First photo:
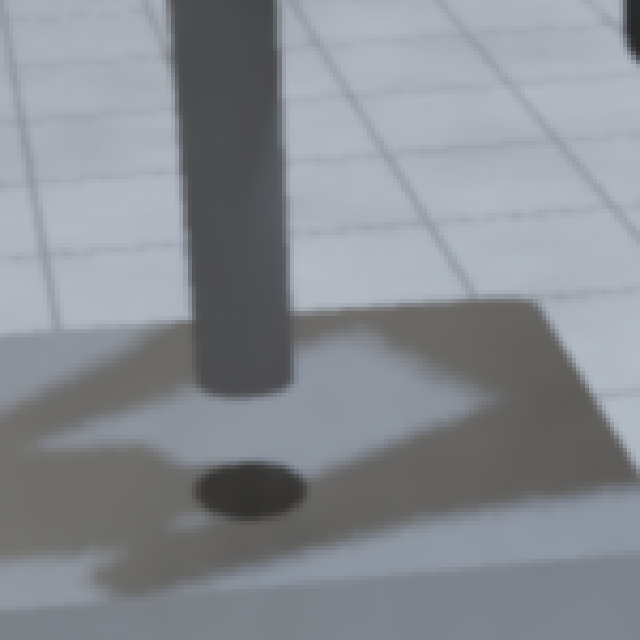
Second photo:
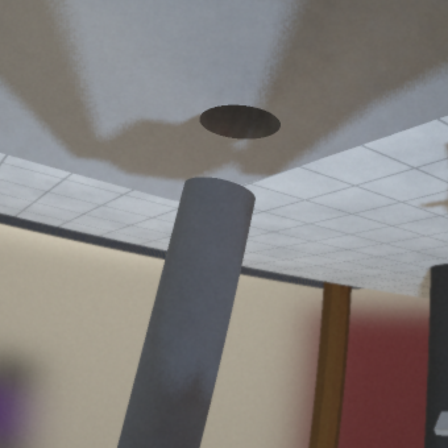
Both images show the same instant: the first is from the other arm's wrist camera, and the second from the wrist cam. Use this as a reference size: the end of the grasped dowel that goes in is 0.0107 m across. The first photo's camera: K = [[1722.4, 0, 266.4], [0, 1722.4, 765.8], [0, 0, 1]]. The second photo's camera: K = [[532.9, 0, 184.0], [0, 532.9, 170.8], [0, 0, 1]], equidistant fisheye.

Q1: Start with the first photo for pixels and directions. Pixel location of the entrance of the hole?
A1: (250, 489)

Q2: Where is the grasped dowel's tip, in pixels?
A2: (245, 380)

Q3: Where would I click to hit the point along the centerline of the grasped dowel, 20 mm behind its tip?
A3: (234, 191)

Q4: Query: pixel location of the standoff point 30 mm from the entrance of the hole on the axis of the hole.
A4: (243, 228)

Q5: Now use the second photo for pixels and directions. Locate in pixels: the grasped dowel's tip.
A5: (219, 192)

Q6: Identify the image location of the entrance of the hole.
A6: (239, 123)

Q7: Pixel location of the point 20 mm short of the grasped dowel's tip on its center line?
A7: (188, 326)

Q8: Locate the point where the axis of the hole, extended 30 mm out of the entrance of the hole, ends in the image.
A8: (221, 318)

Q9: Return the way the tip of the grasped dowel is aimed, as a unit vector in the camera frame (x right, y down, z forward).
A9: [0.23, -0.90, 0.36]

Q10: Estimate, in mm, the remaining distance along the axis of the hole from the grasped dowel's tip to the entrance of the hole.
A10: 11.9 mm

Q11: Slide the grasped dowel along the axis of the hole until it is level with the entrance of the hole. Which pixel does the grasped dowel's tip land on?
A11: (226, 118)

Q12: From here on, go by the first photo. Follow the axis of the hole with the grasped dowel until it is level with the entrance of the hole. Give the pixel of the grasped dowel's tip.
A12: (248, 477)

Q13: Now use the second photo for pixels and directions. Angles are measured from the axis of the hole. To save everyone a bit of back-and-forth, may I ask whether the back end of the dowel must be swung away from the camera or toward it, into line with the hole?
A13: Away

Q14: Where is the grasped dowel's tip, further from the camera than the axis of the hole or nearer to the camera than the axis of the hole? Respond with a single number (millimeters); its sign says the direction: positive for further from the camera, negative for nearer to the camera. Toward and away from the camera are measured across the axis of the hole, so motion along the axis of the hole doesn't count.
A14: -1.5

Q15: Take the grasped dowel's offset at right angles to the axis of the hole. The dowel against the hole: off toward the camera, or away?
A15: toward the camera
